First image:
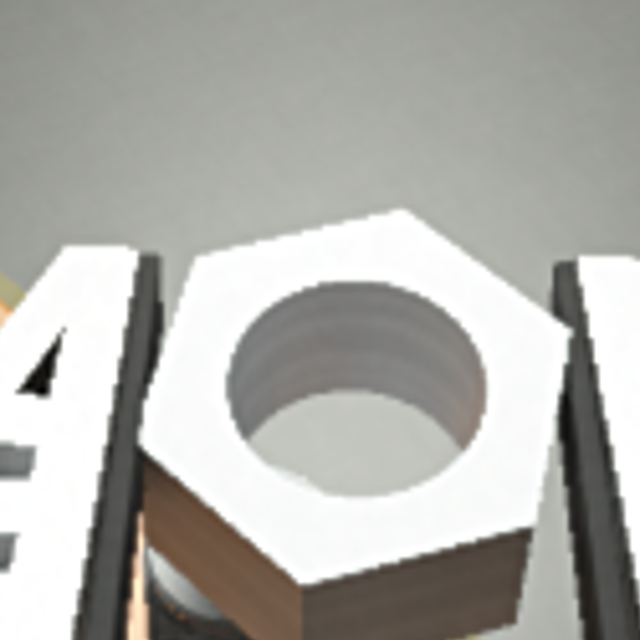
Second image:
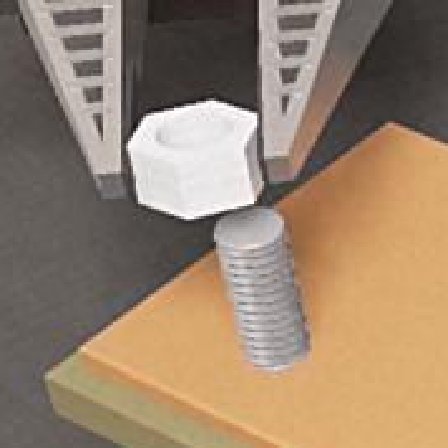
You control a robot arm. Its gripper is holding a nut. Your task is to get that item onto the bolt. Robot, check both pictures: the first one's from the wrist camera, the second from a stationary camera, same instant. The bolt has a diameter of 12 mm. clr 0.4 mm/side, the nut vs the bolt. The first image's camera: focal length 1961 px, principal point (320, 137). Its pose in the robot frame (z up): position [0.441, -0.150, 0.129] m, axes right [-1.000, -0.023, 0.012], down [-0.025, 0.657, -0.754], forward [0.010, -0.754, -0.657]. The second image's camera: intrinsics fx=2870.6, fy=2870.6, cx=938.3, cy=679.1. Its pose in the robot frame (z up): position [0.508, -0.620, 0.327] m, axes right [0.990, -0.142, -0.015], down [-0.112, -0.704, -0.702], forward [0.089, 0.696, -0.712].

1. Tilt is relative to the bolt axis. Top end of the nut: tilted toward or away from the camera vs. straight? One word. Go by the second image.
away
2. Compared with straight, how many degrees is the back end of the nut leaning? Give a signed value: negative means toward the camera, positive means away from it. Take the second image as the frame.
+7.7°
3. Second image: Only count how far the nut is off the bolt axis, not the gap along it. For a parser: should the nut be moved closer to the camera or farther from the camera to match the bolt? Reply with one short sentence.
It should be moved closer to the camera.
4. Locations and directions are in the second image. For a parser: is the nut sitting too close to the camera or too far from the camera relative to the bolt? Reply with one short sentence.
It is too far from the camera.
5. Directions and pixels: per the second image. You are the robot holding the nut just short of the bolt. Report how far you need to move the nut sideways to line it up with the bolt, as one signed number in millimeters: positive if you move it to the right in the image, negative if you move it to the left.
+5.3 mm
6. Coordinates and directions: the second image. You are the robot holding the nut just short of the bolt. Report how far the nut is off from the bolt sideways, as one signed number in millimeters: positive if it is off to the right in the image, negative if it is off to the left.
-5.3 mm
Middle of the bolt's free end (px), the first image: (246, 540)
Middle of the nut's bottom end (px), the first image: (352, 493)
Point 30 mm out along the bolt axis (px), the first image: (238, 133)
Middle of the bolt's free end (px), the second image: (248, 226)
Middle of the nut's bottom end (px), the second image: (206, 187)
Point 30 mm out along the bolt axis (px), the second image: (213, 73)
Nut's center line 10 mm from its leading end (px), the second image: (194, 133)
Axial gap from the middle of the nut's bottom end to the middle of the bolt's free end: 7.0 mm
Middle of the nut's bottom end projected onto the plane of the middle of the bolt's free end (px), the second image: (214, 222)
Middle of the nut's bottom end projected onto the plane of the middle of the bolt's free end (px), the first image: (349, 574)
